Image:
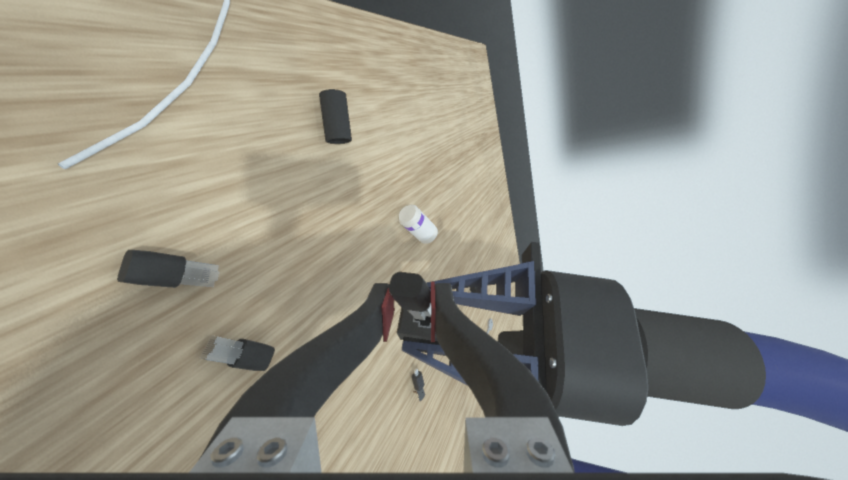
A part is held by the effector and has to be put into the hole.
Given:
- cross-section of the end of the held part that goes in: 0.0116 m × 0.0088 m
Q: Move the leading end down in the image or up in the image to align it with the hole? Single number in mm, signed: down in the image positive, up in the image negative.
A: 0.1

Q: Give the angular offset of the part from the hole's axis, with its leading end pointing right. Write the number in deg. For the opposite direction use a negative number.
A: 10

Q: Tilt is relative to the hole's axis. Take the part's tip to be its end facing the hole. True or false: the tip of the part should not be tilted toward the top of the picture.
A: False

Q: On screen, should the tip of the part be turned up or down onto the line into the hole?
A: up
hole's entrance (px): (426, 315)
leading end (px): (422, 308)
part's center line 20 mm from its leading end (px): (413, 295)
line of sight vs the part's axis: 21°
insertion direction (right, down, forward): [0.00, 0.47, 0.88]
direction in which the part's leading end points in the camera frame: [0.18, 0.49, 0.85]

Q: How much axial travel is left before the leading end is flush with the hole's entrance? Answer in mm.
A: Hard to tell from nearly end-on: probably 10 to 27 mm. A side view would settle it.
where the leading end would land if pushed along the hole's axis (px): (422, 315)
